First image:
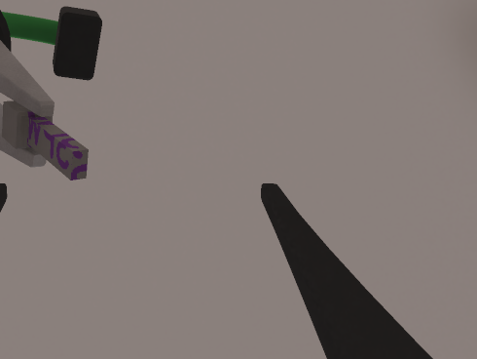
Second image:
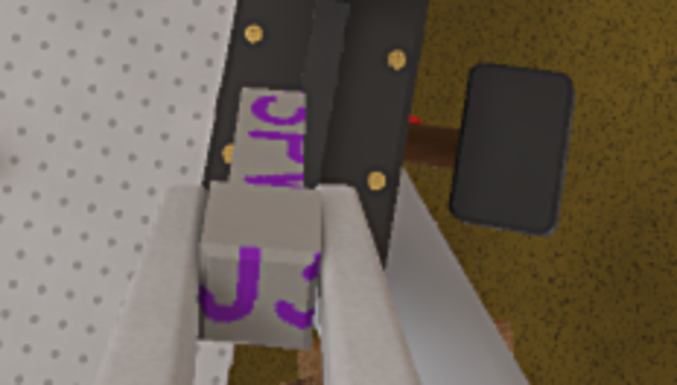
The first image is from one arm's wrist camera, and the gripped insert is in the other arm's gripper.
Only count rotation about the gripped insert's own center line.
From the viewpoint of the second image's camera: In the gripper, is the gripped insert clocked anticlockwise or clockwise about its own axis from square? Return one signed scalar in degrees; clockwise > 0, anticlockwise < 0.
+4

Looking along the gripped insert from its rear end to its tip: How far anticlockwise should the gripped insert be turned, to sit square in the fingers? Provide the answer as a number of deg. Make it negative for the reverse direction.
+4

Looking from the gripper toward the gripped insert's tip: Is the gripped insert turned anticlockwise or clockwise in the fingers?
clockwise
